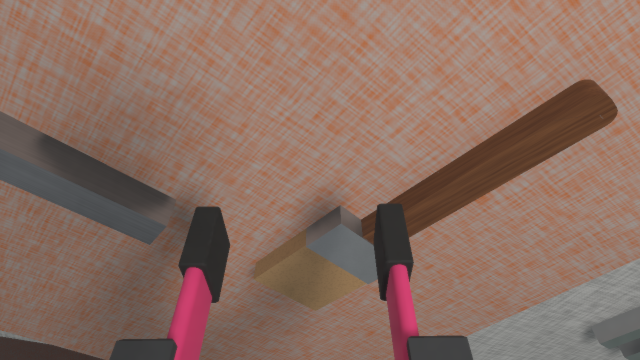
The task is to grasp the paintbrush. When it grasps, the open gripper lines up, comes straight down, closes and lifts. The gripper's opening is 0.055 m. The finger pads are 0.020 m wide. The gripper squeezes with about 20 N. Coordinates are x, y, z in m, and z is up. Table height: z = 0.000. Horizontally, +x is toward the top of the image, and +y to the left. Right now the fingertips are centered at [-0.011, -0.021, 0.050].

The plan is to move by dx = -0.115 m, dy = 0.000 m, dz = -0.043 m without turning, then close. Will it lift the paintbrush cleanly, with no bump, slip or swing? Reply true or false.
false

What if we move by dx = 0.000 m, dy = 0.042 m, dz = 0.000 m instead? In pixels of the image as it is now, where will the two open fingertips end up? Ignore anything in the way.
[110, 226] and [259, 224]

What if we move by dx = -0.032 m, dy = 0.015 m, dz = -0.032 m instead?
[215, 220] and [329, 218]

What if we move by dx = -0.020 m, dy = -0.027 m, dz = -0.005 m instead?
[300, 248] and [435, 246]

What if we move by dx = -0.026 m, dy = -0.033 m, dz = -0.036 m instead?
[315, 206] and [430, 204]
